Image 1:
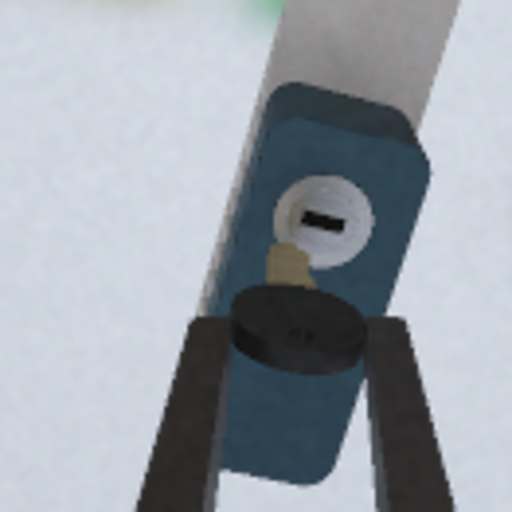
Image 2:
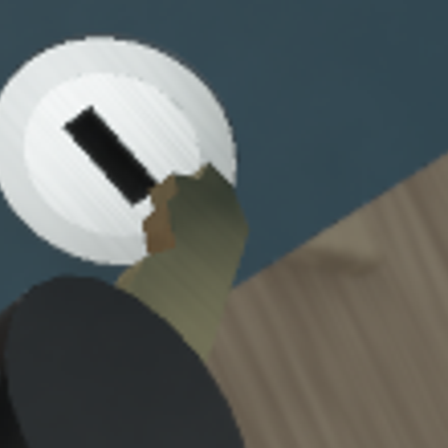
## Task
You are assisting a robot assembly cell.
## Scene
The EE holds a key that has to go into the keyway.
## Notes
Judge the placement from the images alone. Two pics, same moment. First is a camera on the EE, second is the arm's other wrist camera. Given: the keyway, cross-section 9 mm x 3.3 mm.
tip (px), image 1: (289, 249)
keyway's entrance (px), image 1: (323, 221)
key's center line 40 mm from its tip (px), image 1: (300, 351)
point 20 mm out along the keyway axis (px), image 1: (328, 272)
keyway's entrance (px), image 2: (112, 156)
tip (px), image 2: (207, 181)
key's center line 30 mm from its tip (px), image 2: (122, 416)
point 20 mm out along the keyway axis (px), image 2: (71, 288)
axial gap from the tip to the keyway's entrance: 3 mm
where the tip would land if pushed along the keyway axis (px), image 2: (211, 165)
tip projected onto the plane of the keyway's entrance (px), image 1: (289, 243)
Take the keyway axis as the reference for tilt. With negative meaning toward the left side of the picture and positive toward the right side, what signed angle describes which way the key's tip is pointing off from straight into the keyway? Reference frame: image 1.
-2°
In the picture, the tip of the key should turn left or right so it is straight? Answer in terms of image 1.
right
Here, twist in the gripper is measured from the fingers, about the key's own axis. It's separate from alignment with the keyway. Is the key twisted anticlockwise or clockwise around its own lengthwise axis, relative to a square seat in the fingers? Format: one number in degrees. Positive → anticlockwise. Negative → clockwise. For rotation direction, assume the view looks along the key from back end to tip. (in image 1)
-10
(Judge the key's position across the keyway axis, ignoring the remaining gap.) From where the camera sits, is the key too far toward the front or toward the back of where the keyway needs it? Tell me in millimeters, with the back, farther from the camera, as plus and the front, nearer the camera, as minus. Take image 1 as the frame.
+4 mm
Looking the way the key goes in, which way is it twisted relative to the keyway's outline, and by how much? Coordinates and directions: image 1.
Counterclockwise, 5°
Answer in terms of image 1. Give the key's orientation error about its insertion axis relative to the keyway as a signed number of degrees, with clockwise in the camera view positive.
-5°
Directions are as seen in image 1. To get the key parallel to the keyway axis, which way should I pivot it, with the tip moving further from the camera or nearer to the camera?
nearer
